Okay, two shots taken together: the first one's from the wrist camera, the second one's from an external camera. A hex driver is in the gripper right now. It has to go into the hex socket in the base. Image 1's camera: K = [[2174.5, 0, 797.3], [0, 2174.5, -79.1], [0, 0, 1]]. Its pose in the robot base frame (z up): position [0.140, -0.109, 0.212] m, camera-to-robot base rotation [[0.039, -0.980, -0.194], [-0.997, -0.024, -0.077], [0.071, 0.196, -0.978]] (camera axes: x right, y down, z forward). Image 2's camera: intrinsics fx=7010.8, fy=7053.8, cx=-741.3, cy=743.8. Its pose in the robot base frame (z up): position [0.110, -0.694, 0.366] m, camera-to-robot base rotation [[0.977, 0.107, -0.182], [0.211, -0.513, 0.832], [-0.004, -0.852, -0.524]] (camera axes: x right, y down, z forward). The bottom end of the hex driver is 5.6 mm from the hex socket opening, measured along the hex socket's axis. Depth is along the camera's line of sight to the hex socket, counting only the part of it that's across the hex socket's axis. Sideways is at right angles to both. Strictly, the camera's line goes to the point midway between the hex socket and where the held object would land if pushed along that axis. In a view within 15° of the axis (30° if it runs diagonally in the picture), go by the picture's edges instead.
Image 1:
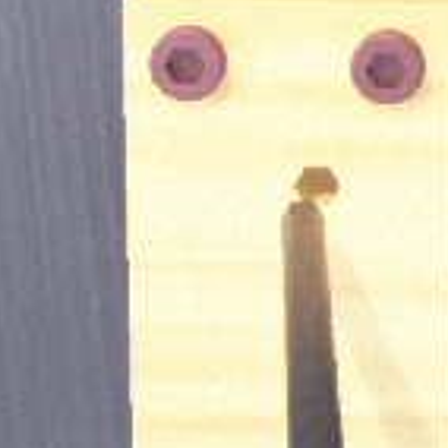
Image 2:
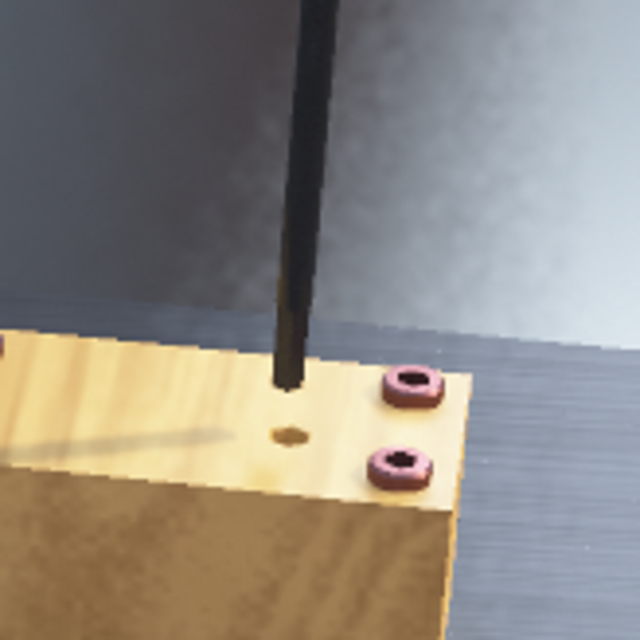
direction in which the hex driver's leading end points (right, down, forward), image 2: [0.03, 0.75, 0.66]
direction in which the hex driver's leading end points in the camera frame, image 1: [-0.24, -0.19, 0.95]
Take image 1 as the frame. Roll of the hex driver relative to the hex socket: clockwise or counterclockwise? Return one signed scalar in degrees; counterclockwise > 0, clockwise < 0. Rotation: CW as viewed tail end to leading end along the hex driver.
3
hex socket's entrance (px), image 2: (289, 435)
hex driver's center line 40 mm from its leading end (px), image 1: (313, 405)
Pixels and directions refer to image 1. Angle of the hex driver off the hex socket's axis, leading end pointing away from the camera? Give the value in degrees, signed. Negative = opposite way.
4
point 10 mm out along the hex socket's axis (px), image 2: (296, 345)
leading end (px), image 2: (287, 383)
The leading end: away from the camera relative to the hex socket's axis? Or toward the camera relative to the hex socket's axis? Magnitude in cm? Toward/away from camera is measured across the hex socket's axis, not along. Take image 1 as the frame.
away, 0.08 cm
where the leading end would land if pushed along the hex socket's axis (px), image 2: (283, 433)
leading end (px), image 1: (302, 216)
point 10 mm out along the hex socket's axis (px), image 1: (299, 226)
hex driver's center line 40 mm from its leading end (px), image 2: (316, 46)
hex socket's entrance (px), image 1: (317, 188)
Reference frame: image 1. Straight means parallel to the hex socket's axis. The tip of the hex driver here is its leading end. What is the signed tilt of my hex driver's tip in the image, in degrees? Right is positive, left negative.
-8°
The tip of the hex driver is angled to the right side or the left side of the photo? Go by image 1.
It is angled to the left side.
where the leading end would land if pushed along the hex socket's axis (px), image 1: (312, 195)
